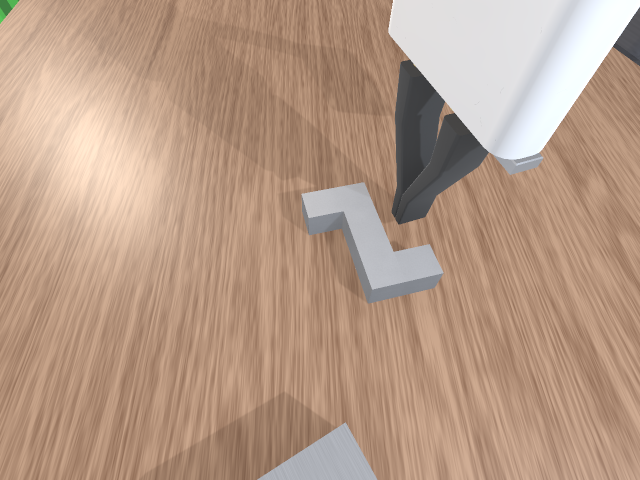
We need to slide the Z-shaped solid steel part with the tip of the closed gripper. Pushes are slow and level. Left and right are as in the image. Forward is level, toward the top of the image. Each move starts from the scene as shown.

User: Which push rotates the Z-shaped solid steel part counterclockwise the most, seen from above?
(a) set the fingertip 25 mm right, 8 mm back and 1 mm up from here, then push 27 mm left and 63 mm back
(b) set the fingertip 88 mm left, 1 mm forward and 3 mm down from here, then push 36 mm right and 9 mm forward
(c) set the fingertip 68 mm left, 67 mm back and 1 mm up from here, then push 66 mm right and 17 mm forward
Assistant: (c)

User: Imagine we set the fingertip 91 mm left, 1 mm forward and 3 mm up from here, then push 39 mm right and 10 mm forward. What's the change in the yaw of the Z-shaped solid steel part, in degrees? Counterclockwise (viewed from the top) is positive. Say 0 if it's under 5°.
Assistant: -23

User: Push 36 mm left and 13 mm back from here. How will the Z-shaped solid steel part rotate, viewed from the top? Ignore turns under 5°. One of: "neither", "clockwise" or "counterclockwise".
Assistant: counterclockwise

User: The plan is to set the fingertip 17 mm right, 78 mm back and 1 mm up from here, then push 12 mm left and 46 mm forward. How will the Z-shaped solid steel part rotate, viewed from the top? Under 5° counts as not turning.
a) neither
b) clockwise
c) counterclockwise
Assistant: c

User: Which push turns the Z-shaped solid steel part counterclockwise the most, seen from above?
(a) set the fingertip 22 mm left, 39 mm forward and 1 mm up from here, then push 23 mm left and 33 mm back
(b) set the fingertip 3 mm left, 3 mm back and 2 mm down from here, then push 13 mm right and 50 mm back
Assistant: (a)

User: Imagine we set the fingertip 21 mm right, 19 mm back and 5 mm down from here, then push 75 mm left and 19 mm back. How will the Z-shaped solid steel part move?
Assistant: It slides, and turns clockwise by about 40° (seen from above).

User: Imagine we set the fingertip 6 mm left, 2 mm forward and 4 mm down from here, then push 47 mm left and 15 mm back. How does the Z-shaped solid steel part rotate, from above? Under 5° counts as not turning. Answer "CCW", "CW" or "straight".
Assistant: CCW

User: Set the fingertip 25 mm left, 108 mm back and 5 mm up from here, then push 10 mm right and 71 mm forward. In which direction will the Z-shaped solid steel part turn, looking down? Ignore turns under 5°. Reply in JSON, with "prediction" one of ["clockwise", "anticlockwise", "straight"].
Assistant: {"prediction": "anticlockwise"}

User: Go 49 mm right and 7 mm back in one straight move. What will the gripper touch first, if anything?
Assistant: Nothing

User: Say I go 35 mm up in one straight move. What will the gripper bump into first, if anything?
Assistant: Nothing
